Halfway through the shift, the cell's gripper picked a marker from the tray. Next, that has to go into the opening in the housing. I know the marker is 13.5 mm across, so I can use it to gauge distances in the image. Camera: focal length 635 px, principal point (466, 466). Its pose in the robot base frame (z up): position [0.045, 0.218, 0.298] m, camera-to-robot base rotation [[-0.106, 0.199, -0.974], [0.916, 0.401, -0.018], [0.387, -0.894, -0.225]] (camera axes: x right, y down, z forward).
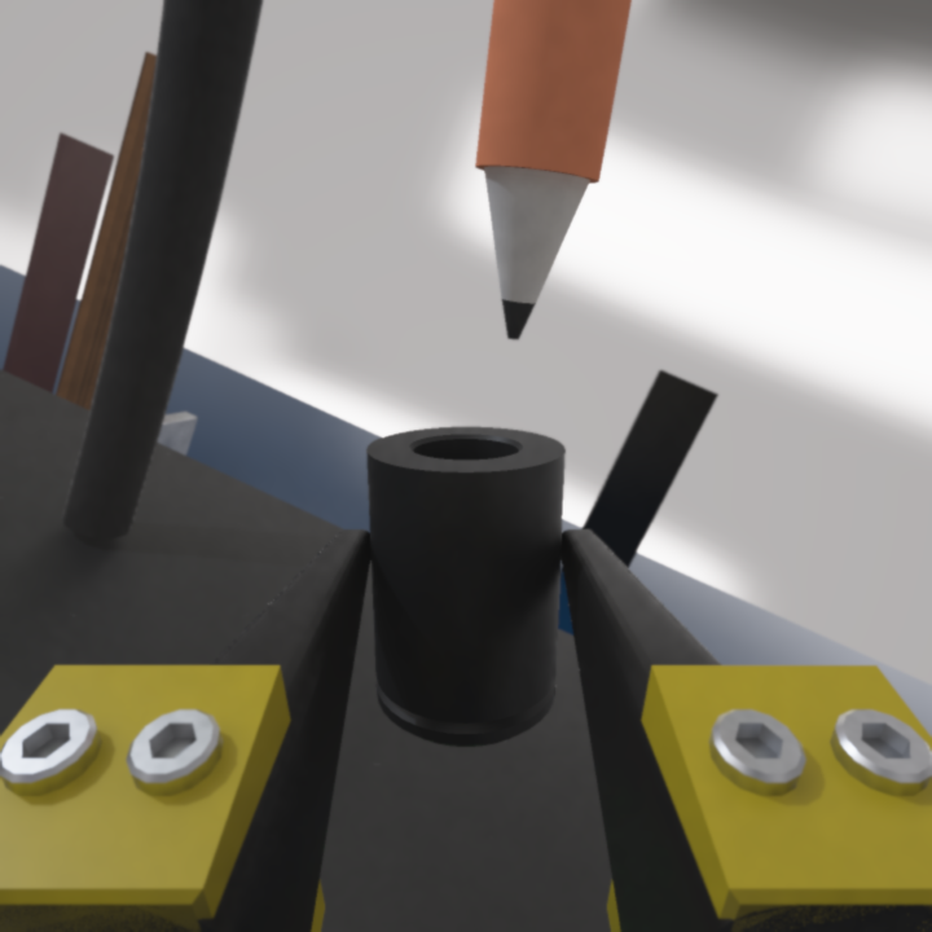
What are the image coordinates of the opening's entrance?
(466, 446)

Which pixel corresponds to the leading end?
(513, 338)

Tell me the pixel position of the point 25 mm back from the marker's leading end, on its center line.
(547, 98)

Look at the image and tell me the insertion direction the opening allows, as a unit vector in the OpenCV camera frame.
[0.00, 0.97, 0.26]

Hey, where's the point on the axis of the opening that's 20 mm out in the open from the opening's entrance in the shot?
(466, 296)

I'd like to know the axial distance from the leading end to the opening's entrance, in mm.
15.2 mm

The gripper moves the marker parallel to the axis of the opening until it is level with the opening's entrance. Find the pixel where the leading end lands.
(510, 463)

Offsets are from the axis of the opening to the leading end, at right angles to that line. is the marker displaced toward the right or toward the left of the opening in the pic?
toward the right

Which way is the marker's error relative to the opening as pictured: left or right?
Right

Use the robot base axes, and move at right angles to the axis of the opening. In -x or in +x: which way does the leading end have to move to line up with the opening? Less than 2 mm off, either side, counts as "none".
-x

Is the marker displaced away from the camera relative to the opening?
No

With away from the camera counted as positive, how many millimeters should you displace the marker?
9.4 mm

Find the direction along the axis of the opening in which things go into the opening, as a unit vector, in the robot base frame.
[-0.06, 0.38, -0.92]

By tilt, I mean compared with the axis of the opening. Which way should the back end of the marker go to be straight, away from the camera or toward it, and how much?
Away from the camera, 5 degrees.

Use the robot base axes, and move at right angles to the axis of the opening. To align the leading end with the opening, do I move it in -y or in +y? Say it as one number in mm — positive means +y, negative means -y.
-6.3

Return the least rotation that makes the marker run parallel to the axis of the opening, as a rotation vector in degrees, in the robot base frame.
[7, -4, -2]
